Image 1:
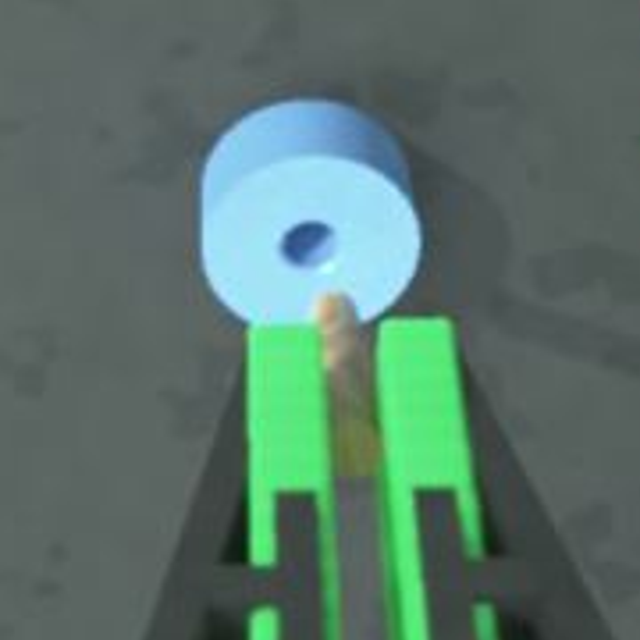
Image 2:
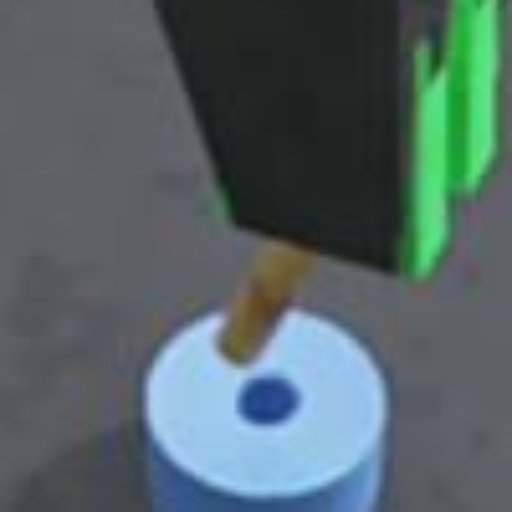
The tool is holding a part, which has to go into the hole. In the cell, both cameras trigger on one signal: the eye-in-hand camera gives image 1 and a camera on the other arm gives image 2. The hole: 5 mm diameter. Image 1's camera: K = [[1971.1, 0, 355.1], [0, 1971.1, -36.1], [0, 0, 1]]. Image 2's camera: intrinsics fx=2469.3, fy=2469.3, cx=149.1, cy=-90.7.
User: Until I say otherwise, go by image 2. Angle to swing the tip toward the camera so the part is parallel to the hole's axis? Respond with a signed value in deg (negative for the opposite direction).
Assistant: 7
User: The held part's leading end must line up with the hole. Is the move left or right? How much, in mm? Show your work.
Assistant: Tip at [238, 345], hole at [265, 398]
Gap along the axis ≈ 7.1 mm
Pushed straight in, it lands at [236, 404]
Its miss has a component of 28.6 px left
Scale that way ≈ 12.58 px/mm
Offset = 28.6 / 12.58 = 2.3 mm
Answer: 2.3 mm right
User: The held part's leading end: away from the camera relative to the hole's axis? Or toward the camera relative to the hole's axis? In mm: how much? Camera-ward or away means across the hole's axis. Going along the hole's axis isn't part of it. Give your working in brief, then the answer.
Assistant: Image 2: tip at [238, 345], hole at [265, 398]
Image 1: tip at [334, 314], hole at [311, 247]
Let g be the gap along the axis, d the offset away from image 2's camera, and s the offset to the right in image 2
s ≈ -2.3 mm
In image 2 it looks 3.9 mm out along the axis: 0.63 g + 0.77 d + 0.01 s = 3.9
In image 1 it looks 1.4 mm across the axis (right is positive): -0.95 d - 0.32 s = 1.4
Solving: g = 7.1 mm, d = -0.7 mm
Answer: 0.7 mm toward
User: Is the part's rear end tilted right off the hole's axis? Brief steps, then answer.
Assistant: Tip at [238, 345]
10 mm back along its center line: [280, 275]
If it were straight, that would be at [240, 258]
The difference has a component of 40.7 px right
At about 13.36 px/mm, that's 40.7 / 13.36 = 3.0 mm
Its rear end leans asin(3.0 / 10) = 17° that way, so its tip points left
Answer: Yes
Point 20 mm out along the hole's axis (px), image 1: [325, 398]
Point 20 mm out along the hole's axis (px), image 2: [271, 225]
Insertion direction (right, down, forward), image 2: [0.01, 0.77, 0.64]
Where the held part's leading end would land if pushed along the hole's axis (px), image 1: [329, 264]
